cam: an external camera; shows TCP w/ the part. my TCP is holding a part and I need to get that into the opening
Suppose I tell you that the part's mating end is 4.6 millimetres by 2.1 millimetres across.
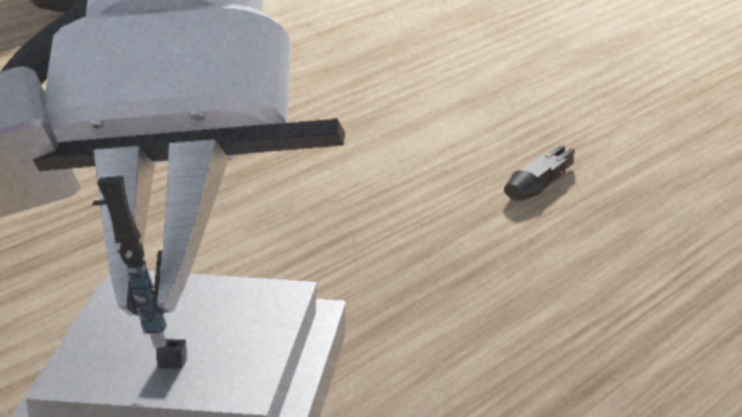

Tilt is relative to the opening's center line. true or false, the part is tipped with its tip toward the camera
false

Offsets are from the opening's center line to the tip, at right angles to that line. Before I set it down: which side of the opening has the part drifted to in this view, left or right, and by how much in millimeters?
Left, 3.5 millimeters

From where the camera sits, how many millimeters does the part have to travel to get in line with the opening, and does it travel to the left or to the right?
3.5 mm, to the right

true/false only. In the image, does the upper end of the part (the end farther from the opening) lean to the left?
true

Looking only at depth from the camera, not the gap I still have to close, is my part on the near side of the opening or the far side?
It's on the near side.

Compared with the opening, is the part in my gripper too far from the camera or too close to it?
It's too close to the camera.

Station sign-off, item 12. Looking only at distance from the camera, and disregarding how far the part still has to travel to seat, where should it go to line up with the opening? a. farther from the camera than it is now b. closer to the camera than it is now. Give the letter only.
a
